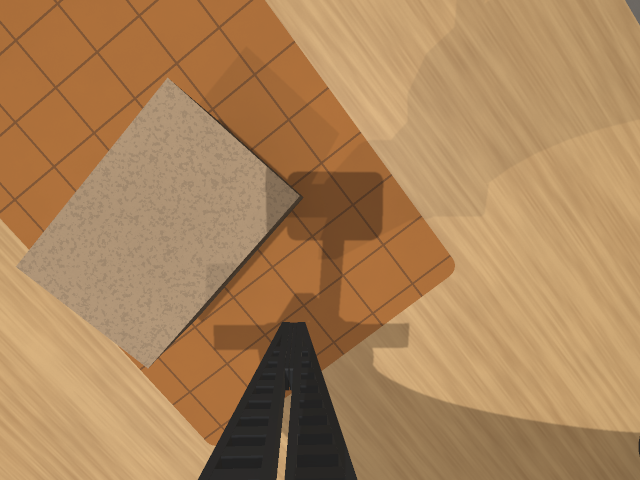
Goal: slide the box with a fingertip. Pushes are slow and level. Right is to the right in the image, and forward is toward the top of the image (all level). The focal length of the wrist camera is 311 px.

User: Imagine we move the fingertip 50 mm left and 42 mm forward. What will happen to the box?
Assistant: It slides along with almost no turn.

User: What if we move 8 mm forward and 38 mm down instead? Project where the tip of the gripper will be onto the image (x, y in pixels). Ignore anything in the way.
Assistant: (297, 295)

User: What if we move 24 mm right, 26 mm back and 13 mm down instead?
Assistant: (335, 364)

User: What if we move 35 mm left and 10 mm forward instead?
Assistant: (227, 313)

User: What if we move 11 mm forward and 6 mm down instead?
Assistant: (294, 307)

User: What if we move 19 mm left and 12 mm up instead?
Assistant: (253, 341)

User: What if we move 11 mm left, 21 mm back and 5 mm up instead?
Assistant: (272, 374)

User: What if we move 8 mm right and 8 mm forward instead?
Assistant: (308, 317)

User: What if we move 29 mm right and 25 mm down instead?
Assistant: (342, 313)
